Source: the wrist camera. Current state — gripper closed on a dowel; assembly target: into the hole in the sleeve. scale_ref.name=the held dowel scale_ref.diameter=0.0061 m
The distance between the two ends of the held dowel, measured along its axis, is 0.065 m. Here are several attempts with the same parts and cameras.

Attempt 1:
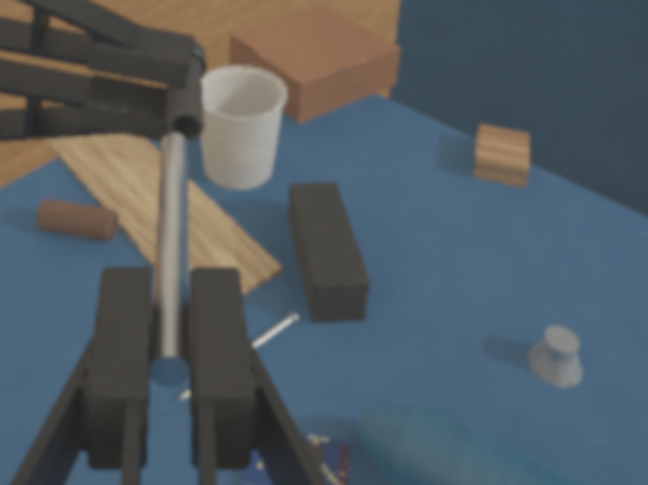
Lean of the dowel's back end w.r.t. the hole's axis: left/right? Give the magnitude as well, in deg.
0 degrees
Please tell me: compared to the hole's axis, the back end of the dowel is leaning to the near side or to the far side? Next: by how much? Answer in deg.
Near side, 8 degrees
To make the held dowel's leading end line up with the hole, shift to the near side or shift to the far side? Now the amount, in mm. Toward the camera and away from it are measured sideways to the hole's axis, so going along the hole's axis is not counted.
Far side, 2.4 mm
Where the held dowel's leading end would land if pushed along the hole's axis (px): [174, 119]

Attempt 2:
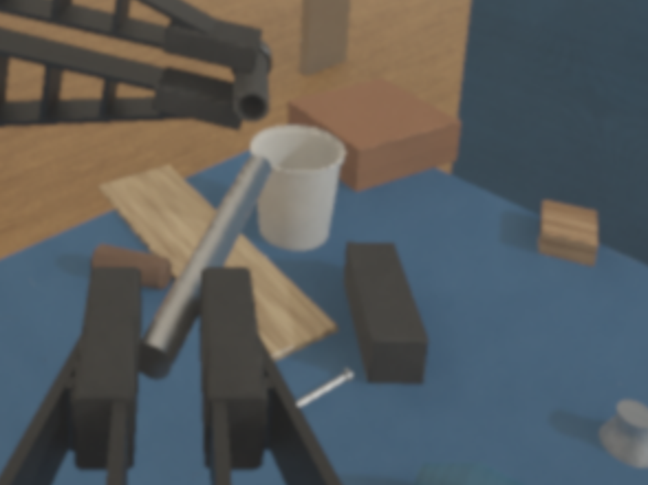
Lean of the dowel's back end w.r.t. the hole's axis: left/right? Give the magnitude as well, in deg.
Left, 15 degrees
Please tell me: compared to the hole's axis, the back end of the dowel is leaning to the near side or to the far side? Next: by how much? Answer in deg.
Near side, 5 degrees
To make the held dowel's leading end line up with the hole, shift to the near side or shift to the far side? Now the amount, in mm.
Near side, 2.4 mm
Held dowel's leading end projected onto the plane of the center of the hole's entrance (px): [257, 115]

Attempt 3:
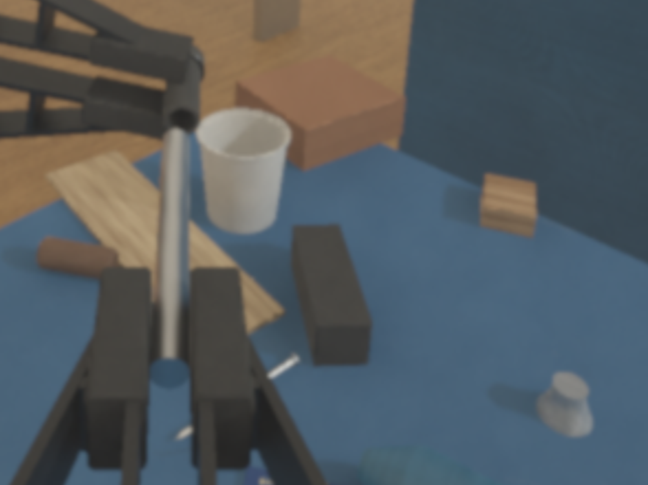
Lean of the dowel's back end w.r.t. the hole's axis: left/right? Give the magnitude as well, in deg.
0 degrees
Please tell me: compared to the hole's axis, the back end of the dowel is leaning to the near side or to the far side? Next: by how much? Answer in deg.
Near side, 1 degree
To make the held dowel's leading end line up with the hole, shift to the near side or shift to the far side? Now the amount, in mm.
Far side, 3.6 mm
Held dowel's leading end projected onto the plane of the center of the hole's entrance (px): [177, 107]

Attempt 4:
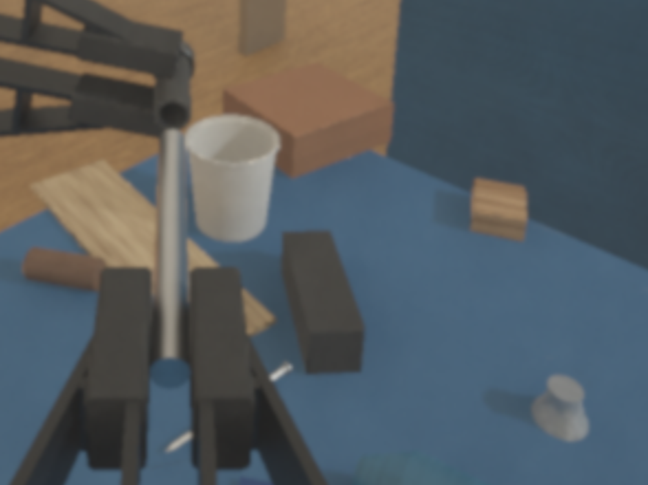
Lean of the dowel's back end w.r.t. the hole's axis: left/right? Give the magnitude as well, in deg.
0 degrees
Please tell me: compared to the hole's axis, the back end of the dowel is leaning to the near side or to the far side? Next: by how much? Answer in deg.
0 degrees
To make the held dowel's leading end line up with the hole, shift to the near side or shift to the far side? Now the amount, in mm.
0.0 mm
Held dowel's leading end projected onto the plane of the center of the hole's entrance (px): [172, 115]

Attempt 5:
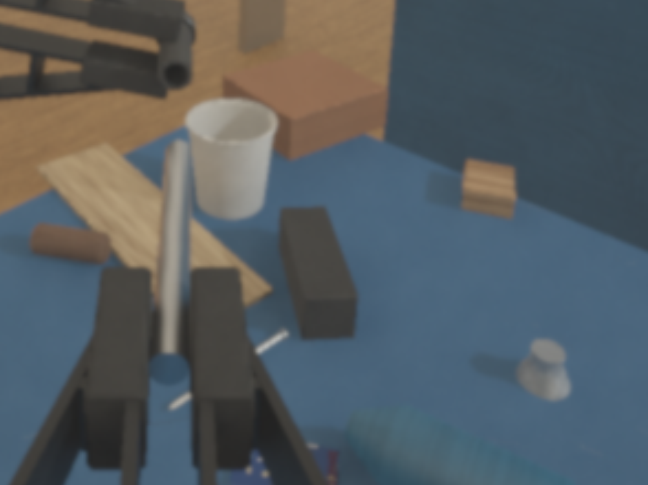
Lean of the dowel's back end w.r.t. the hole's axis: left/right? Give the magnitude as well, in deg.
Left, 2 degrees
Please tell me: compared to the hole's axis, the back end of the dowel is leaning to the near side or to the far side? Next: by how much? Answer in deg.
Near side, 3 degrees
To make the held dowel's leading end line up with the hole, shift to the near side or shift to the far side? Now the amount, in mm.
Near side, 4.7 mm
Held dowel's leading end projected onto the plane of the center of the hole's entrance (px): [178, 91]

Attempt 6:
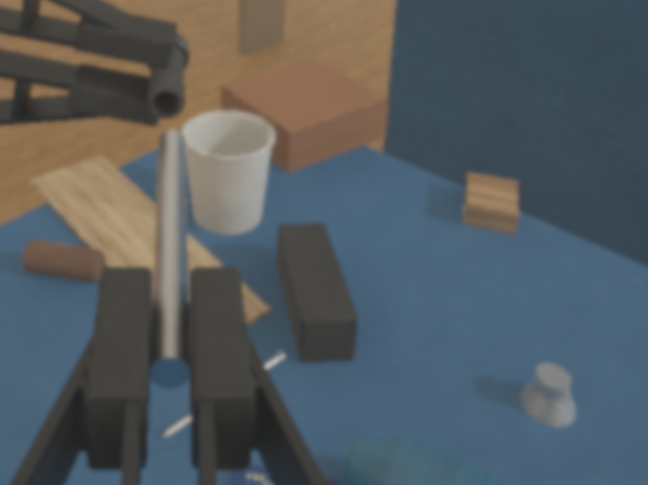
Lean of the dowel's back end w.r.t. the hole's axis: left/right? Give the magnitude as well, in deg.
0 degrees
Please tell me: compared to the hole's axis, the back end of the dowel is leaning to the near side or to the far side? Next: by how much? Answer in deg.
0 degrees
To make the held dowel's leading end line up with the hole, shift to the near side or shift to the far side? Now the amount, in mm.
Far side, 0.7 mm
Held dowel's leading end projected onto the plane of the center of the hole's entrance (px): [172, 101]

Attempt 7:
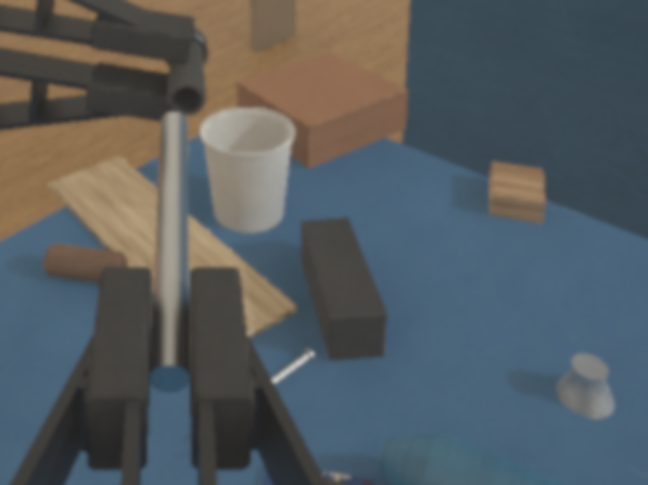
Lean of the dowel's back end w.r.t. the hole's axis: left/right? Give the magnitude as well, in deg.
Left, 1 degree
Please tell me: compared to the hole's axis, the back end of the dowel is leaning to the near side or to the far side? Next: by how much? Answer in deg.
Far side, 5 degrees
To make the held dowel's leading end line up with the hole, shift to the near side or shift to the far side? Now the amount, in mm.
Far side, 2.0 mm
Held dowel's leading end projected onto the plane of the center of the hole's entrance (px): [174, 92]

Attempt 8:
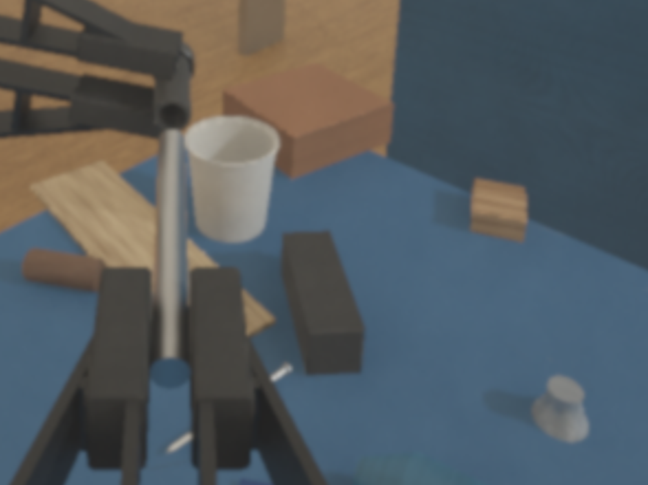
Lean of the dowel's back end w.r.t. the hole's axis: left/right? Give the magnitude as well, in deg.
0 degrees
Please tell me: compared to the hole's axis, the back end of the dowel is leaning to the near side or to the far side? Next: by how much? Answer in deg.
0 degrees
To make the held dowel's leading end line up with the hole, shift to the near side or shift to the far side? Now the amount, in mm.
Far side, 0.1 mm
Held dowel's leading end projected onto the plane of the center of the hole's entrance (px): [172, 116]
